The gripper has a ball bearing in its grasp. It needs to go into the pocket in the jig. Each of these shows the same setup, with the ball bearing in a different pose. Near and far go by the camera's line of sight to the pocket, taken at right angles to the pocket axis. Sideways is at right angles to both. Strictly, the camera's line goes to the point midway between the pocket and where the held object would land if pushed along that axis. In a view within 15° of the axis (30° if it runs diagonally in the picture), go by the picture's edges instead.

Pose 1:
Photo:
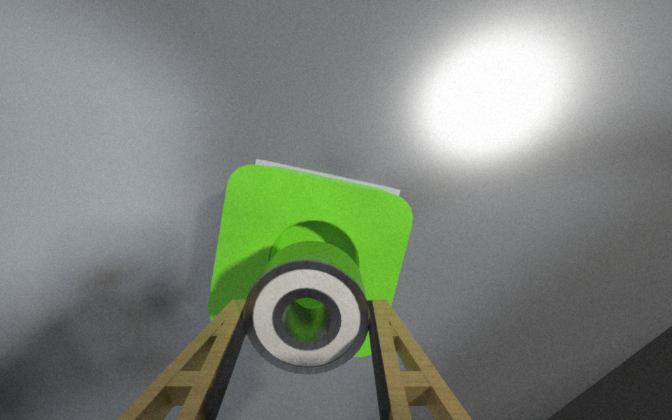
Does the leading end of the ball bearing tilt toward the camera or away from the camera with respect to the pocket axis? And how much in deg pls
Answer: Toward, 2.7 deg
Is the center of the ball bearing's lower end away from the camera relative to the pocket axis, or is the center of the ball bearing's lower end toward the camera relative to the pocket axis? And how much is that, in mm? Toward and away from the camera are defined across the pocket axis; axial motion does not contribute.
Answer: Away, 1.8 mm
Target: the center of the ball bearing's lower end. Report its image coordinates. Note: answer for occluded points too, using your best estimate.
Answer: (311, 290)
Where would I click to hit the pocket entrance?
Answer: (313, 264)

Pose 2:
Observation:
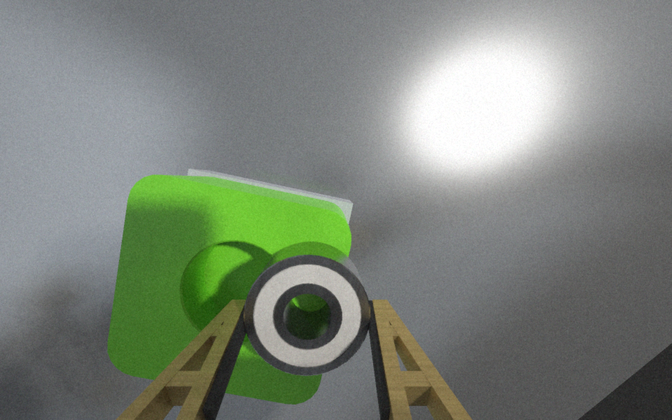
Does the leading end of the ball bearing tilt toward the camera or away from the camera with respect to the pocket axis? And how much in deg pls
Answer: Away, 0.9 deg
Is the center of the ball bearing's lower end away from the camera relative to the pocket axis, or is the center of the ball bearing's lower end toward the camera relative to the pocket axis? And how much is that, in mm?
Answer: Toward, 11.5 mm
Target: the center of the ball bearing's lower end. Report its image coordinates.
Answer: (310, 292)
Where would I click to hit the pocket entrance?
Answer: (234, 293)

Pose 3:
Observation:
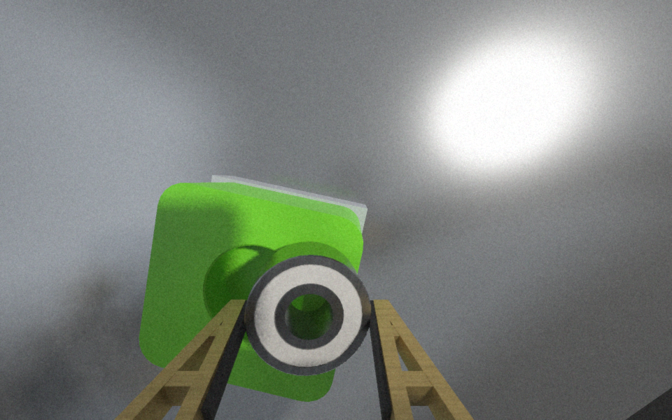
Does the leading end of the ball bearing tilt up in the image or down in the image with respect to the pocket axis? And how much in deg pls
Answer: 0.0 deg
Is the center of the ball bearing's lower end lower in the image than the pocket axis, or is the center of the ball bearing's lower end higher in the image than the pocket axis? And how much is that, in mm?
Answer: Higher, 3.1 mm
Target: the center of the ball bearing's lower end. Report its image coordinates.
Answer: (308, 292)
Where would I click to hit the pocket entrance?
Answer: (252, 294)
